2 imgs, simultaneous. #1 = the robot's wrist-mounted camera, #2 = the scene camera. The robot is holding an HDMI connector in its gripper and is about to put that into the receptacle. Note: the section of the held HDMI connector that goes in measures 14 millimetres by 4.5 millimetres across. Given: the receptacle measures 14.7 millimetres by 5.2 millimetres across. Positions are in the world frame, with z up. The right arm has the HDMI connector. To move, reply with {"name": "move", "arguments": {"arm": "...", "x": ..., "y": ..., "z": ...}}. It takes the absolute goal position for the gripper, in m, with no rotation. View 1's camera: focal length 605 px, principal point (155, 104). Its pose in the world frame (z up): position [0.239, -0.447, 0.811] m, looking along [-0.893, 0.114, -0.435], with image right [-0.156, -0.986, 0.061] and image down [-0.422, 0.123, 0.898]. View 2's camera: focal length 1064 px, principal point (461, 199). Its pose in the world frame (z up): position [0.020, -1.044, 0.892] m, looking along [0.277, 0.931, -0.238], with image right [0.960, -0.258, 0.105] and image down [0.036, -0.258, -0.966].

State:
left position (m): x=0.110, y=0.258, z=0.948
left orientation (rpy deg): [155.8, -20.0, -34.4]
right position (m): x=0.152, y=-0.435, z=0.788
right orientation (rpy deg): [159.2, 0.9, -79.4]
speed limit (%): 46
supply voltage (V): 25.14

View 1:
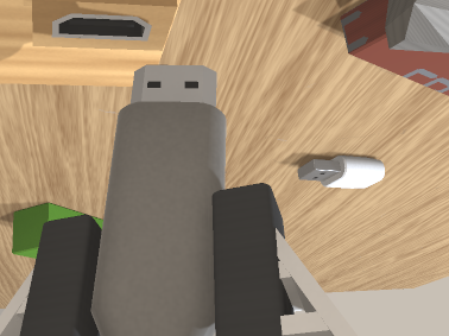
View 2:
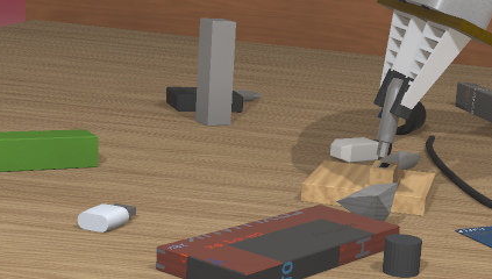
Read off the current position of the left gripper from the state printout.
x=0.110, y=0.258, z=0.948
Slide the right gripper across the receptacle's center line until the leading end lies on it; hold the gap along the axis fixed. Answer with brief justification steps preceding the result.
Now at x=0.152, y=-0.435, z=0.788
Move by x=0.005, y=0.011, z=0.000
x: 0.152 + 0.005 = 0.157
y: -0.435 + 0.011 = -0.424
z: 0.788 + 0.000 = 0.788
Final answer: {"name": "move", "arguments": {"arm": "right", "x": 0.157, "y": -0.424, "z": 0.788}}
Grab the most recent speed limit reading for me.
46%
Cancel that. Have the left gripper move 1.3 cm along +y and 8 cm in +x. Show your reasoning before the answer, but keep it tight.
Now at x=0.110, y=0.258, z=0.948
Move by x=0.080, y=0.013, z=0.000
x: 0.110 + 0.080 = 0.190
y: 0.258 + 0.013 = 0.271
z: 0.948 + 0.000 = 0.948
Final answer: {"name": "move", "arguments": {"arm": "left", "x": 0.190, "y": 0.271, "z": 0.948}}
